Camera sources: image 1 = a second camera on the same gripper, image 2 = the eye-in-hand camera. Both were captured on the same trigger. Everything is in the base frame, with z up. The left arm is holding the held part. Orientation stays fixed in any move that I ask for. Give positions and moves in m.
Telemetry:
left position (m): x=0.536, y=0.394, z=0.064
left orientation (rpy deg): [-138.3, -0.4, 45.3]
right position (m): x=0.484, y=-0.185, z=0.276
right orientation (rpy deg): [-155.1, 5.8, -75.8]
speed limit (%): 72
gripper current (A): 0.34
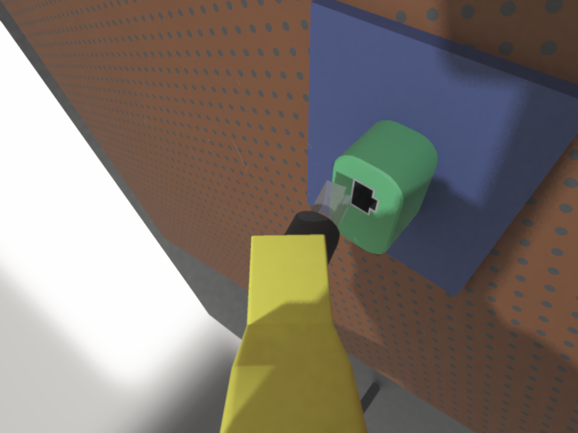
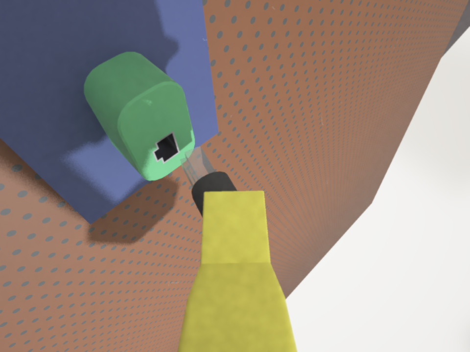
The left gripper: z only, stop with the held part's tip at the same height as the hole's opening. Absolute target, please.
x=0.536, y=0.394, z=0.056
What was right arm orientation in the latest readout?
[-155.1, 5.8, -75.8]
